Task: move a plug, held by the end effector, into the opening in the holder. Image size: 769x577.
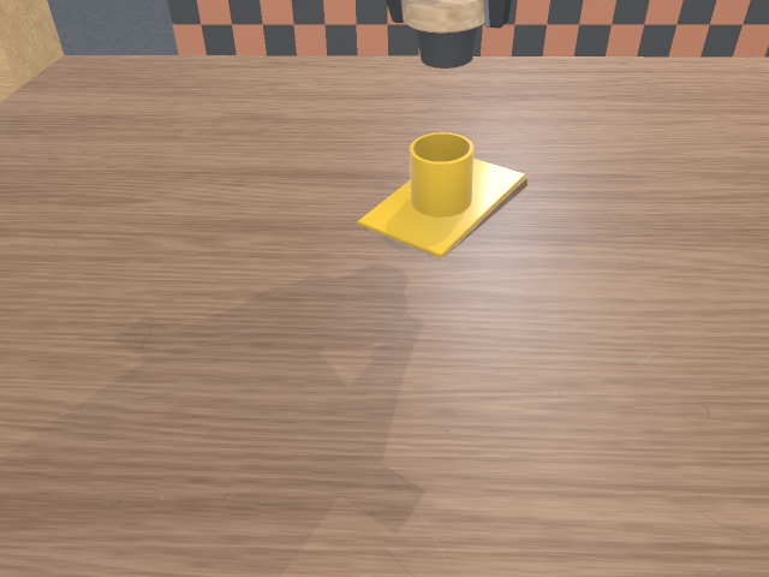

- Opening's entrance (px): (441, 147)
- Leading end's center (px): (446, 58)
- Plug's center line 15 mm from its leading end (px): (446, 21)
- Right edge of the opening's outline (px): (469, 147)
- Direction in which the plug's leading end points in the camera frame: [0.07, 0.76, 0.65]
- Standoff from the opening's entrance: 4.1 cm
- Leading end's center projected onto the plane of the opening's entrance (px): (446, 146)
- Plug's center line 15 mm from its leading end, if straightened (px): (447, 21)
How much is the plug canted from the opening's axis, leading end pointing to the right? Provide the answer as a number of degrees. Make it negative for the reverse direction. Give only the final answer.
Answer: 1
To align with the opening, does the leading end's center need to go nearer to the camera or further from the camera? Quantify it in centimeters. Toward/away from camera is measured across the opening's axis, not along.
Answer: 0.1 cm nearer
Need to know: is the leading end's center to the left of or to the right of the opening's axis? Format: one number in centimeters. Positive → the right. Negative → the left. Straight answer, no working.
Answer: 0.2
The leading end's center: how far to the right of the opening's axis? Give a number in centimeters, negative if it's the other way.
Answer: 0.2
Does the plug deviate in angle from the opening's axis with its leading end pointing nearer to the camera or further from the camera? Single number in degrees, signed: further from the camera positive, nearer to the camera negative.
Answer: 0
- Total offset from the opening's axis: 0.2 cm
